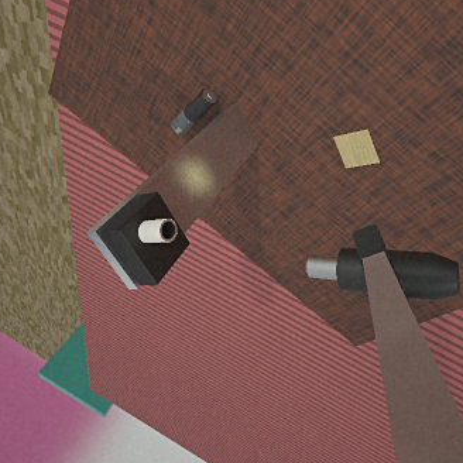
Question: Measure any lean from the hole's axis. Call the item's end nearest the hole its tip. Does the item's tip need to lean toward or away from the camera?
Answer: It needs to lean away from the camera.

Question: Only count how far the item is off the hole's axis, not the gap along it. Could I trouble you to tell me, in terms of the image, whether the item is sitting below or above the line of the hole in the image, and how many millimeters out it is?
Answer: Below, 17.2 mm

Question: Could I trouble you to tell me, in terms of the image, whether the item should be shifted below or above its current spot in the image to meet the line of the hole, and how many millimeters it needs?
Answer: Above, 17.2 mm

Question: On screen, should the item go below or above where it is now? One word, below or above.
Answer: above

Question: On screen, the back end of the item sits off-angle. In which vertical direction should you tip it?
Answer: Up

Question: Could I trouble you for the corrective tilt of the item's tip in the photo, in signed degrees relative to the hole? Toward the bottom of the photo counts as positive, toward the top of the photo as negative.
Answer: +5°

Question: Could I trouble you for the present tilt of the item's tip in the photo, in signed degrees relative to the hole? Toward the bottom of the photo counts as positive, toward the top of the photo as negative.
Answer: -5°
